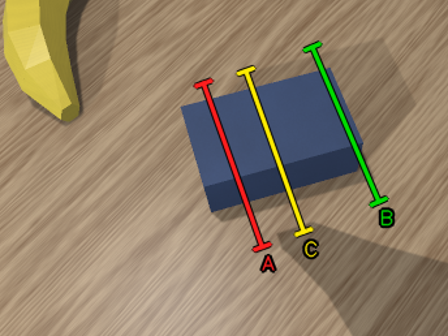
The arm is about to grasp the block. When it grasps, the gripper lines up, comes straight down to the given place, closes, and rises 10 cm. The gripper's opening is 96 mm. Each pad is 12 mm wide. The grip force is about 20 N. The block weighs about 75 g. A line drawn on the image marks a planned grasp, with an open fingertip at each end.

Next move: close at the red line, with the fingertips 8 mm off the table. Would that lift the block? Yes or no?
Yes
